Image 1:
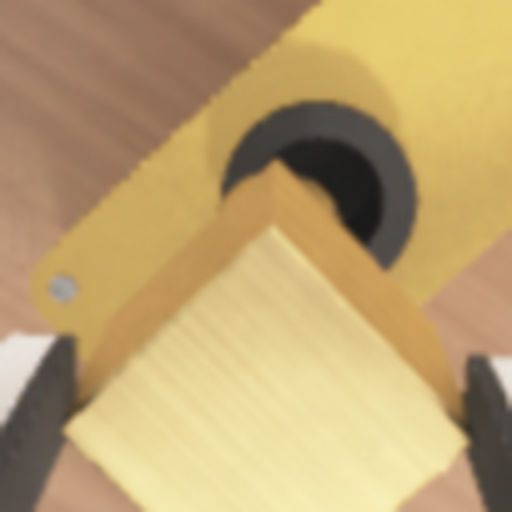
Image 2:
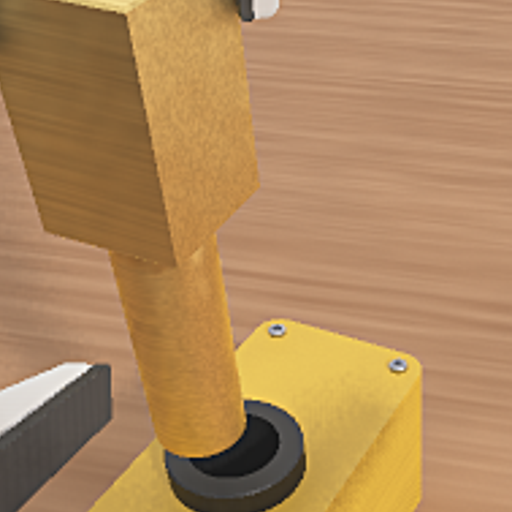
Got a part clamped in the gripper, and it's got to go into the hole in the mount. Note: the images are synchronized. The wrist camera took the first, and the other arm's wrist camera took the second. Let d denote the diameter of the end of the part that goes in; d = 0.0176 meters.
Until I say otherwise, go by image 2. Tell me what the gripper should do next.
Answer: Swing the part's back end 2° further from the camera, pivoting on its tip. Shift the part 5.6 mm to the right and 4.0 mm further from the camera. Then slide it straight in.
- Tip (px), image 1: (276, 235)
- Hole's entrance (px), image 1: (319, 201)
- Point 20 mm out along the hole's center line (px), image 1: (322, 220)
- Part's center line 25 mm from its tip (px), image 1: (274, 273)
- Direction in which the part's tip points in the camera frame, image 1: [0.03, -0.29, 0.96]
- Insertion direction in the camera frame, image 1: [0.02, -0.25, 0.97]
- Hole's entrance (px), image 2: (233, 444)
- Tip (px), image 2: (200, 424)
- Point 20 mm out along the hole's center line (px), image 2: (220, 370)
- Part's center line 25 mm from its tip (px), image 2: (179, 324)
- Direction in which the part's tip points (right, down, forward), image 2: [0.01, 0.71, 0.70]
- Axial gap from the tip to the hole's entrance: 11.1 mm
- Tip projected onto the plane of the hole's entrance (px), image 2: (209, 463)
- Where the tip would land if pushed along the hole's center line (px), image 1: (277, 224)
